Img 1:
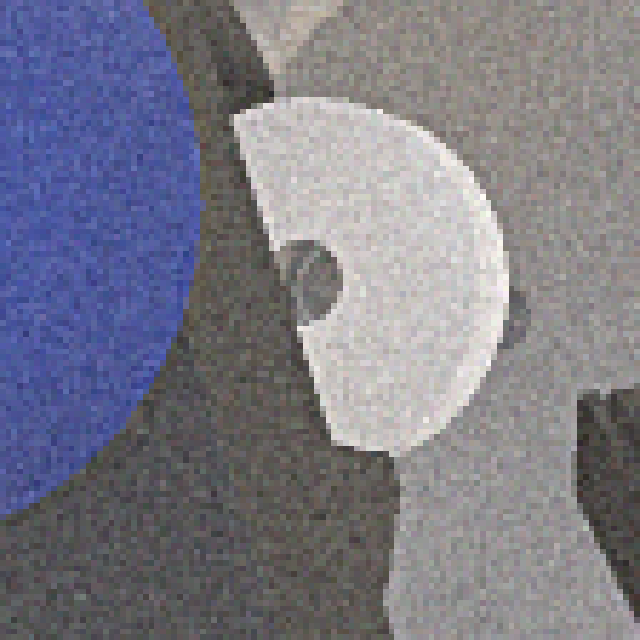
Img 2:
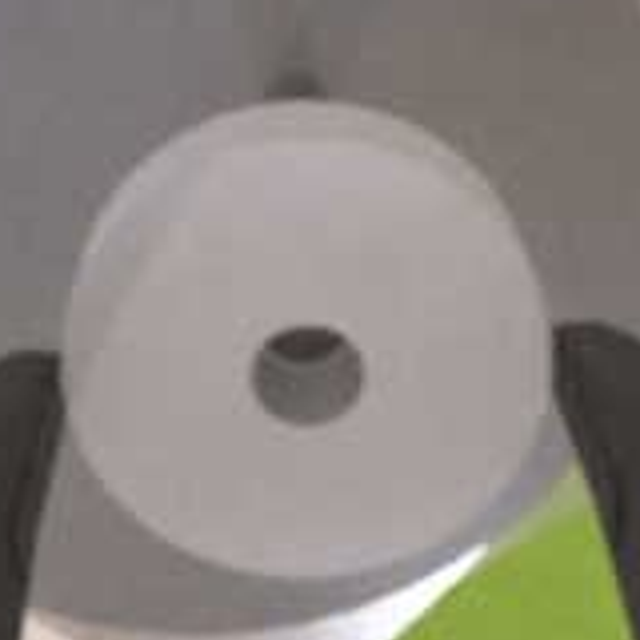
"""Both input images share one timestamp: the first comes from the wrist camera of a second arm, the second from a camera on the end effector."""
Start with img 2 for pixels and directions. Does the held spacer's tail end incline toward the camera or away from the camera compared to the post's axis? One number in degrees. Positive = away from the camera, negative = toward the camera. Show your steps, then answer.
If it were straight, the held spacer would be seen about 26° from end-on
It's seen about 26° from end-on
Its tail end leans 26 - 26 = 0°
Answer: 0
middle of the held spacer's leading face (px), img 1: (333,287)
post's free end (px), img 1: (335,287)
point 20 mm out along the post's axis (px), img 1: (271,276)
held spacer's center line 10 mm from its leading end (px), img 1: (302,282)
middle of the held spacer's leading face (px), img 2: (304,321)
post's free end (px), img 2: (304,322)
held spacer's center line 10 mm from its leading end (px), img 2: (307,375)
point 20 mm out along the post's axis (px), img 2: (310,439)
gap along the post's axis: 0.2 mm
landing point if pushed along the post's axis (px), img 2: (304,320)
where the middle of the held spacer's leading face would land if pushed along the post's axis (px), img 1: (334,288)
